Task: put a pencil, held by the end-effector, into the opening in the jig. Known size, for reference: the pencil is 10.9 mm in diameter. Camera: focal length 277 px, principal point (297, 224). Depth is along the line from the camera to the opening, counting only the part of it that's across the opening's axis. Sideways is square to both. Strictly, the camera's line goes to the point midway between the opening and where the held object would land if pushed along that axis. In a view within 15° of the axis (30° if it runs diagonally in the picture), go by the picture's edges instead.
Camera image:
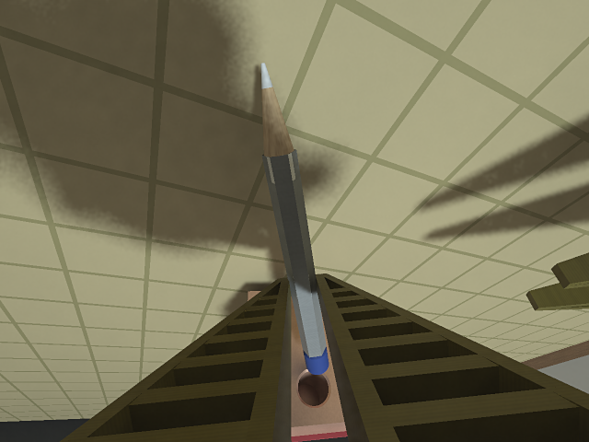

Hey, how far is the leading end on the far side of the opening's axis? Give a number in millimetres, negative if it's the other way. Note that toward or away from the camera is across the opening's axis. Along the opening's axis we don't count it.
7
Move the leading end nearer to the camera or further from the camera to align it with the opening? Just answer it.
Nearer
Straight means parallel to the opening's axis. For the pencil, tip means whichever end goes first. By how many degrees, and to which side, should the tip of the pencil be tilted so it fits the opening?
24° to the left
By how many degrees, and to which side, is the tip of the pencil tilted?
24° to the right
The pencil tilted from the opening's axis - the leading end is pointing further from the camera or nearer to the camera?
Nearer
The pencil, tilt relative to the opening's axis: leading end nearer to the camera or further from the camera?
Nearer
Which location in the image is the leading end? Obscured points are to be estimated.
(317, 365)
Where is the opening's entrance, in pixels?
(313, 387)
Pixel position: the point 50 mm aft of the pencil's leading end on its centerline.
(302, 283)
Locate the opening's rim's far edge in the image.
(321, 373)
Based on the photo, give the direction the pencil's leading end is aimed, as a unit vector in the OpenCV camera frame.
[0.15, 0.88, 0.46]
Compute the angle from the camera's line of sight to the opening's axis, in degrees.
15 deg
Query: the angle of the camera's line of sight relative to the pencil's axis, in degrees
36 deg
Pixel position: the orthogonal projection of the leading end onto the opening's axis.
(316, 383)
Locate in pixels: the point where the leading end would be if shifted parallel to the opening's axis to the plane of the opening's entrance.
(315, 369)
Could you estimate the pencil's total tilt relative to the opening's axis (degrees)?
25 deg
